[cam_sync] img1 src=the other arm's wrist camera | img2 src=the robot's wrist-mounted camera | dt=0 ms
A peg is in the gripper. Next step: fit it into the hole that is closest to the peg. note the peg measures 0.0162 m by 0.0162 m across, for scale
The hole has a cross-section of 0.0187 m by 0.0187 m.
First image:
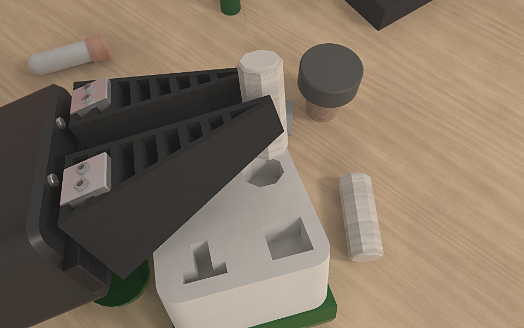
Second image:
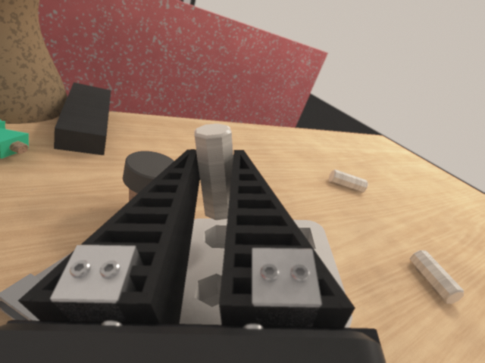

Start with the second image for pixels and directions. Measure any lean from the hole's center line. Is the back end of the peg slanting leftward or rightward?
It slants leftward.
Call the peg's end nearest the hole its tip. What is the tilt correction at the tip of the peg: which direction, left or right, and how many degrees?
Left, 3°
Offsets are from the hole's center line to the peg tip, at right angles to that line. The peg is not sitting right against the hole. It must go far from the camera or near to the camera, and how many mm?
Near to the camera, by 3.8 mm.
